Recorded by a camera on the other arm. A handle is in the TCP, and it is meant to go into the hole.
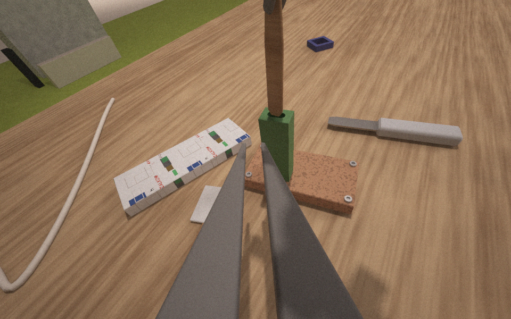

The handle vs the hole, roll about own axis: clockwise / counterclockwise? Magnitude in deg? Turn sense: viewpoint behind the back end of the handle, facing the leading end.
clockwise, 7.0°
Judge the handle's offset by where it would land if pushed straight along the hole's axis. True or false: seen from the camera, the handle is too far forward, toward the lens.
True
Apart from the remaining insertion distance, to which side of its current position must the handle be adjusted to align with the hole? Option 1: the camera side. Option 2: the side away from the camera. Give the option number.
2
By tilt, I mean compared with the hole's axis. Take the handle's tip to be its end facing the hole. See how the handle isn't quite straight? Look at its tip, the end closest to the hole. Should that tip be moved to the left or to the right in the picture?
Right
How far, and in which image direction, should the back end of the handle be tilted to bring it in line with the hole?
1.8° to the left
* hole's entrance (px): (276, 114)
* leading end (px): (275, 114)
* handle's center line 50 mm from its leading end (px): (273, 41)
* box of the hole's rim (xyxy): [267, 111, 285, 118]
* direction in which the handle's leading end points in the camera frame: [0.09, 0.65, 0.75]
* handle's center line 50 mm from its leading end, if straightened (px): (271, 40)
